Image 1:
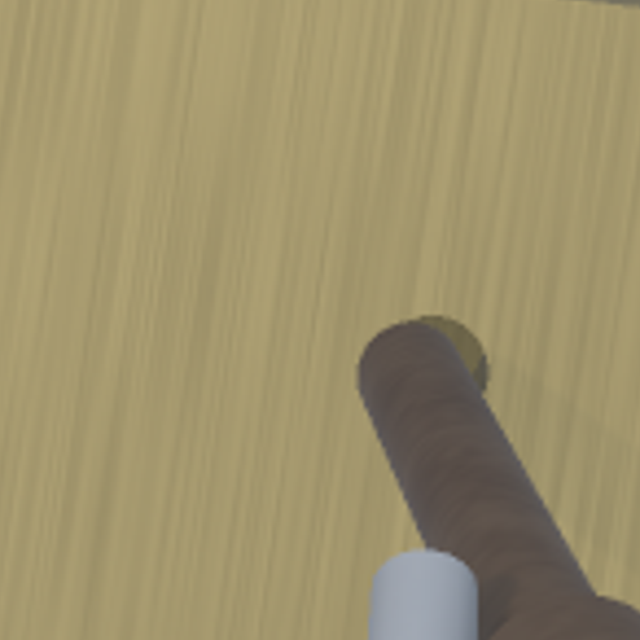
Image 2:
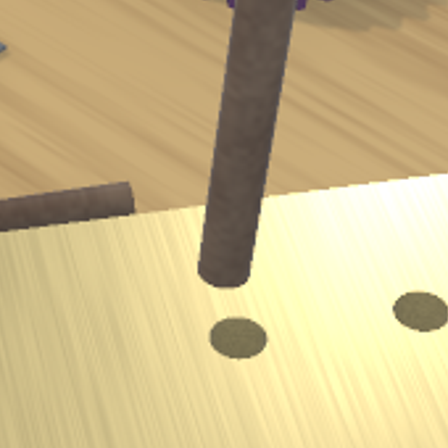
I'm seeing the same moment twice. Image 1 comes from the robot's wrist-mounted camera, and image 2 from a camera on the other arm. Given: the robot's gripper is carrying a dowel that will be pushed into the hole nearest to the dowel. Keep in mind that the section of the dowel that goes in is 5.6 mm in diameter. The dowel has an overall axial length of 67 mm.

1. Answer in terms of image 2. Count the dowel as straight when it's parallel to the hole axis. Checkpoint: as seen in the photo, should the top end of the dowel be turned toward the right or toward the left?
left
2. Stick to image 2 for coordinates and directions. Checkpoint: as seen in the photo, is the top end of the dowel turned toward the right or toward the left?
right
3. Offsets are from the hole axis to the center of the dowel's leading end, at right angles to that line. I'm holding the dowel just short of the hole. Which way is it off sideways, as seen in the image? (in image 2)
Left.
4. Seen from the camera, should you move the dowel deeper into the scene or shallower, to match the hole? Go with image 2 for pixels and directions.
Shallower
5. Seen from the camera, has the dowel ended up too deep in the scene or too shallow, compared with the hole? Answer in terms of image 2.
Too deep
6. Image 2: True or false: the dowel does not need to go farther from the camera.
True
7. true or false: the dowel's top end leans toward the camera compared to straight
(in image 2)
false
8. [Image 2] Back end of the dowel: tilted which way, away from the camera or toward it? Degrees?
Away from the camera, 4°
